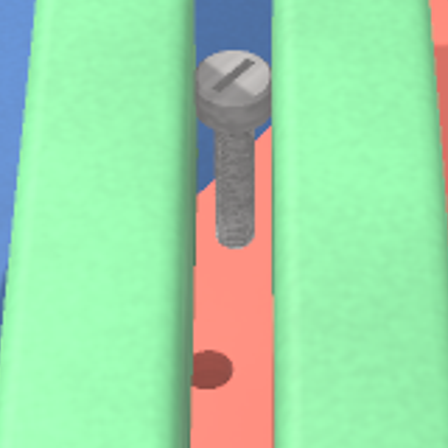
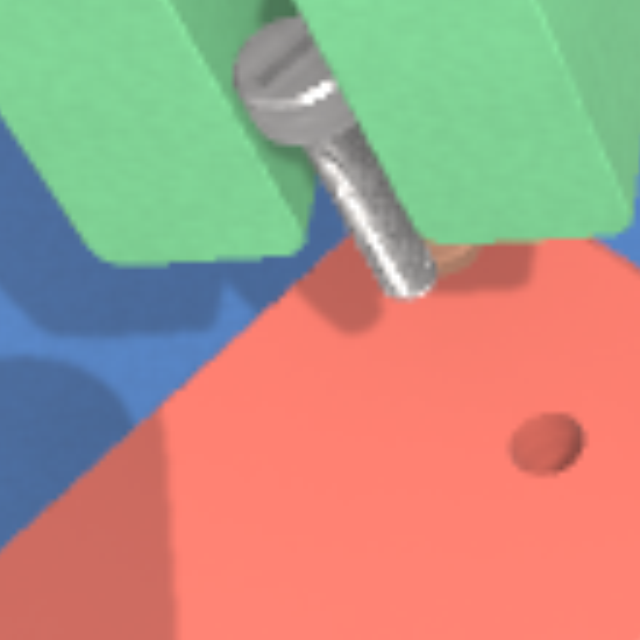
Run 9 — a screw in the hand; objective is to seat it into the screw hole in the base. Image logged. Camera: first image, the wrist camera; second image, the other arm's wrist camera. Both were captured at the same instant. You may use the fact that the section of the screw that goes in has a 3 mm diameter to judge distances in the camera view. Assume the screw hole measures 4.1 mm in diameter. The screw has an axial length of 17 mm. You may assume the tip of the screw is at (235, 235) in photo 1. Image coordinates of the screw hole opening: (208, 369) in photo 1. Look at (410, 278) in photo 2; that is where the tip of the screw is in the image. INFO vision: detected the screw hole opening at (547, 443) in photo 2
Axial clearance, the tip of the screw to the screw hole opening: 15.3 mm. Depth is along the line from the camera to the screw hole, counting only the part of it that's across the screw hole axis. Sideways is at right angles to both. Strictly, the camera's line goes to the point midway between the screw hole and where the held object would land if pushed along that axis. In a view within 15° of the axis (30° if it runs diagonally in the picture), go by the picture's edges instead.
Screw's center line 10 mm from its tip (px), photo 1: (234, 142)
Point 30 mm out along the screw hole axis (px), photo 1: (182, 95)
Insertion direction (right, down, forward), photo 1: [0.04, 0.71, 0.70]
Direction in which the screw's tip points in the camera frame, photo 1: [0.00, 0.70, 0.71]
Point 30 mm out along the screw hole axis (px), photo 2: (381, 84)
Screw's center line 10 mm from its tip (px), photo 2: (340, 150)
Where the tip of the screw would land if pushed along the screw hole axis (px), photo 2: (492, 448)
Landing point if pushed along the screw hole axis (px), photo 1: (244, 367)
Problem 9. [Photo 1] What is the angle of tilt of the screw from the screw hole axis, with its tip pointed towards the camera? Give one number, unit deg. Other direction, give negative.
-1
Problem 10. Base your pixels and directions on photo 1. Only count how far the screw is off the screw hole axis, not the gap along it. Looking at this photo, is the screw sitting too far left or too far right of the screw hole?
It's sitting too far right.
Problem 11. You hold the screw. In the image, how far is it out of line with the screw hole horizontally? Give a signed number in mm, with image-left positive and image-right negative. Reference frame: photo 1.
-3.0 mm
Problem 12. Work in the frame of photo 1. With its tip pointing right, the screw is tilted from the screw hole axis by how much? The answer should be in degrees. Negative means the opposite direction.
-2
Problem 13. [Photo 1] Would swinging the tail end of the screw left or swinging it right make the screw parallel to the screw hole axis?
Left
